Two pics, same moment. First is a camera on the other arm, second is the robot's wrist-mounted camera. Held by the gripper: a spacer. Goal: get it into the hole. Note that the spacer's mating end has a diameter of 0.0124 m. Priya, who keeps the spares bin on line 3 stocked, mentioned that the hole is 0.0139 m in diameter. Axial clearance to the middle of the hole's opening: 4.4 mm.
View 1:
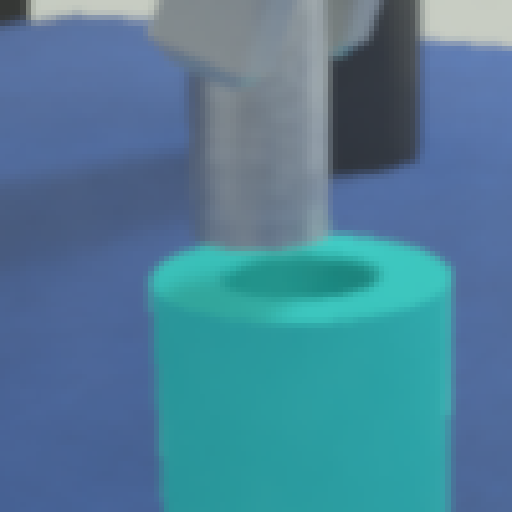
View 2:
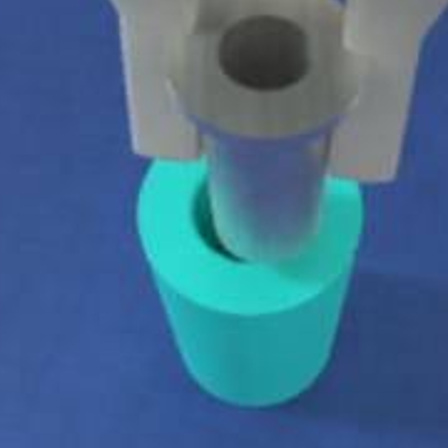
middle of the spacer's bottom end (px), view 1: (260, 232)
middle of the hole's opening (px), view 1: (300, 274)
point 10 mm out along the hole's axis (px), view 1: (299, 168)
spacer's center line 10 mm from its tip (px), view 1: (258, 123)
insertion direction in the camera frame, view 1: [0.01, 0.96, 0.28]
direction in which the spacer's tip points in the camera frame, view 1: [0.01, 0.96, 0.28]
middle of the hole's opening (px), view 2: (249, 208)
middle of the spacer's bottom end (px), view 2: (267, 215)
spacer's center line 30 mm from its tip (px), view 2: (265, 72)
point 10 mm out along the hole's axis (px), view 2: (247, 170)
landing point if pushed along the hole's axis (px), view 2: (267, 230)
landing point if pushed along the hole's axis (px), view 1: (261, 278)
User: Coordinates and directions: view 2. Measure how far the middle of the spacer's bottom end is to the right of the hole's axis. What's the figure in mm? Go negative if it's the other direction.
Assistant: 2.1
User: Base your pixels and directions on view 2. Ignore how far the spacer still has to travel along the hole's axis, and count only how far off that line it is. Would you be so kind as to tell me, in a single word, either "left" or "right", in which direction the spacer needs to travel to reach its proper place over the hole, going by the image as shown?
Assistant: left
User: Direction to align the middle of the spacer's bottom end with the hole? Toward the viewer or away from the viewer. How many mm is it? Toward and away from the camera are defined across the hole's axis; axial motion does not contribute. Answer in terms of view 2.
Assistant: away, 3.1 mm
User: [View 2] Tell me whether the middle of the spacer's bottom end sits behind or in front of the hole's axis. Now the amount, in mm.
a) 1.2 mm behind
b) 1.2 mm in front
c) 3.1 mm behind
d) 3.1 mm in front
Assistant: d
